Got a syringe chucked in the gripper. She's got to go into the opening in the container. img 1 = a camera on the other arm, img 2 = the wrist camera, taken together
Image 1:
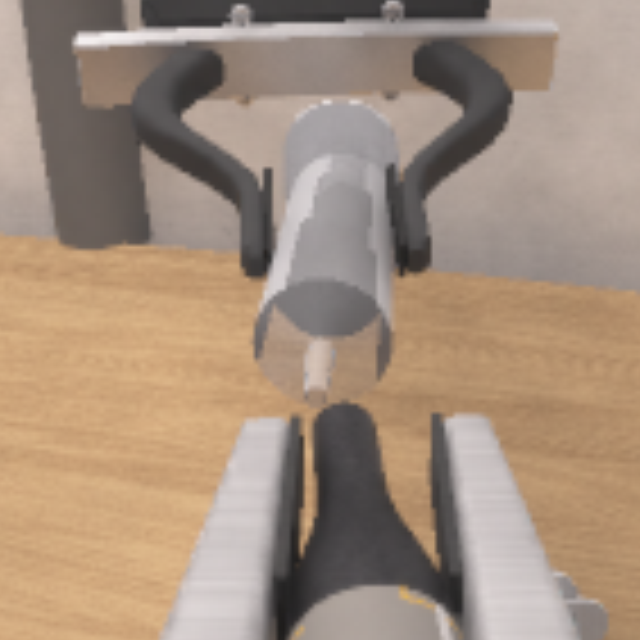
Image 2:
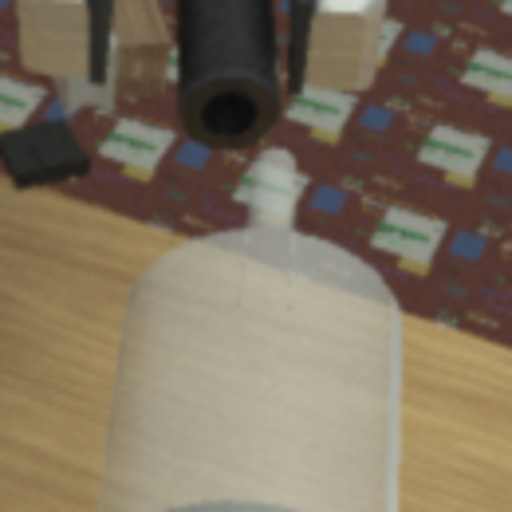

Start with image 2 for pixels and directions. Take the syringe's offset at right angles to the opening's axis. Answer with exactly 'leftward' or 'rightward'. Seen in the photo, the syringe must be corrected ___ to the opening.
leftward
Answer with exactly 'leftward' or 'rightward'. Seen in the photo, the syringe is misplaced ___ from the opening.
rightward
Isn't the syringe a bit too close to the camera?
Yes
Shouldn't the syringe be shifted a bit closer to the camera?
No
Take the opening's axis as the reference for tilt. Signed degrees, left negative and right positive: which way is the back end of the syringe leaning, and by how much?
-6°
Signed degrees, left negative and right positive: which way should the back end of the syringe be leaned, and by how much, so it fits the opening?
+6°
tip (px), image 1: (315, 398)
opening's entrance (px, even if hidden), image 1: (343, 430)
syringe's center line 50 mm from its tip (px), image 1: (332, 273)
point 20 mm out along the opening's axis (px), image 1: (335, 369)
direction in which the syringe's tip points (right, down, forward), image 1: [-0.03, 0.45, -0.89]
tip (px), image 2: (275, 164)
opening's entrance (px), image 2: (229, 114)
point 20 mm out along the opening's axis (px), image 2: (237, 285)
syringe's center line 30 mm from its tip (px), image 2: (252, 443)
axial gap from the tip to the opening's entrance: 8 mm
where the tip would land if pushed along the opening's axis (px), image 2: (271, 101)
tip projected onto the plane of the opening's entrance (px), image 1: (317, 422)
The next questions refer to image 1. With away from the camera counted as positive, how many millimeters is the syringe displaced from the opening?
-2 mm
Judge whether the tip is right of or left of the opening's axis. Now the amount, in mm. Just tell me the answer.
left, 3 mm
